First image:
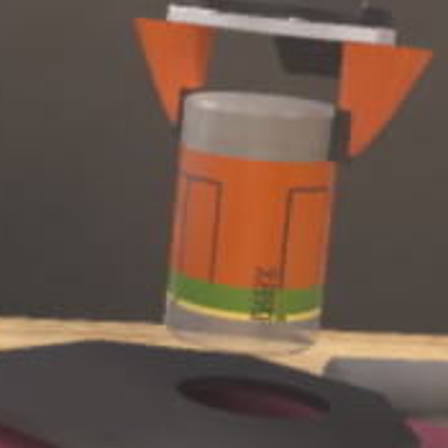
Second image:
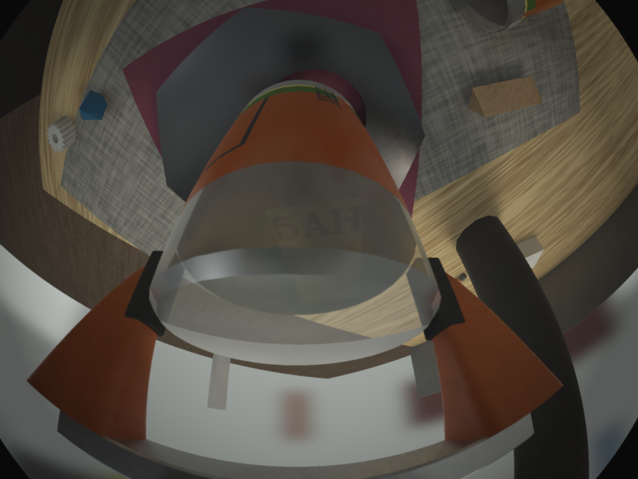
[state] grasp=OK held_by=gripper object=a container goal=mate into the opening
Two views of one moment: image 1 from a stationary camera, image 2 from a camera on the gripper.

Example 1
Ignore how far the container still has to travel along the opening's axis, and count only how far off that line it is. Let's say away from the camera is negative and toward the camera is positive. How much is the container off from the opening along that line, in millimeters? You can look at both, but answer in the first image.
-1.7 mm
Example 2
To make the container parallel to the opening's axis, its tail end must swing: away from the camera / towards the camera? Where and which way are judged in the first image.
Away
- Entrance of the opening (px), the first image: (252, 396)
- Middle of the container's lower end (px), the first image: (240, 335)
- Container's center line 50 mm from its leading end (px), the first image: (252, 212)
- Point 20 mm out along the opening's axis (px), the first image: (258, 347)
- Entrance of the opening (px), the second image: (313, 121)
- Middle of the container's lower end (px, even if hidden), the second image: (298, 138)
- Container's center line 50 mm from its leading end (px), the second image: (296, 203)
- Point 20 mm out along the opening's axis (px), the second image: (314, 132)
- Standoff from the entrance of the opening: 23.5 mm
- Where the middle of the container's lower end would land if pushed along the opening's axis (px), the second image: (299, 124)
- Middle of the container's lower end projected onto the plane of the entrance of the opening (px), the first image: (233, 392)
